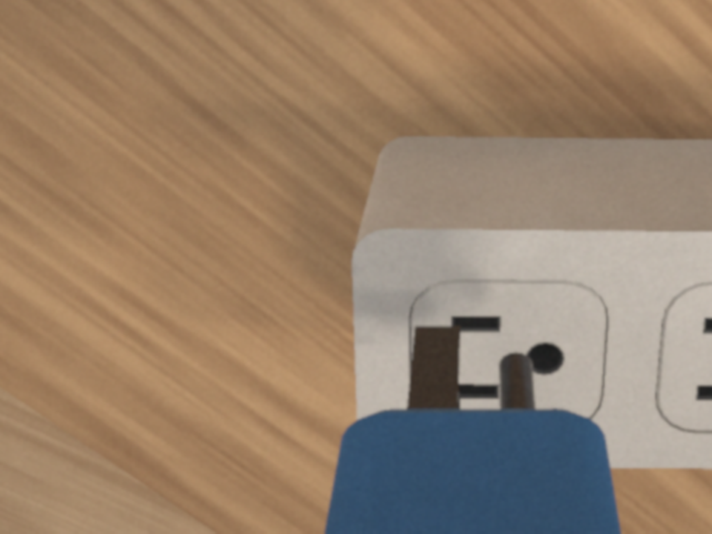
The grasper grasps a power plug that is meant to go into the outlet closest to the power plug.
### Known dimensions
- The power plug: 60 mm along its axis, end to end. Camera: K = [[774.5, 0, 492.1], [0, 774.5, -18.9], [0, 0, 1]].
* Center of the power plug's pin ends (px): (474, 362)
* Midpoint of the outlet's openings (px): (507, 358)
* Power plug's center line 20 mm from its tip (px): (473, 500)
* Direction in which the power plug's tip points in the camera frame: [-0.02, -0.36, 0.93]
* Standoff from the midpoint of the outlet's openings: 9.9 mm
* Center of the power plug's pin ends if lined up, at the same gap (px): (510, 408)
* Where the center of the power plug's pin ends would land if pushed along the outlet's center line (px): (474, 315)
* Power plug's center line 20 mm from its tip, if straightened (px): (472, 486)
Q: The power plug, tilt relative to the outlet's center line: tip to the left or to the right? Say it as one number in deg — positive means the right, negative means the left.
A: 0
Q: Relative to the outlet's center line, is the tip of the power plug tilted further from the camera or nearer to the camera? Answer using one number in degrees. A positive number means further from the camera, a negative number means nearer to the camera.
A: -6
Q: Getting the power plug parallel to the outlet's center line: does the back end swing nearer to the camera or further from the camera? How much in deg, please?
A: Nearer, 6°
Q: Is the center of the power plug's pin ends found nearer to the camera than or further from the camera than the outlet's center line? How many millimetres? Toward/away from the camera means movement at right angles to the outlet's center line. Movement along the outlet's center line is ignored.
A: Nearer, 8.1 mm
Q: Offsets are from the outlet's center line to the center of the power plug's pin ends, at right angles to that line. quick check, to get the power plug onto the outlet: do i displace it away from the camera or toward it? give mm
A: away from the camera, 8.1 mm
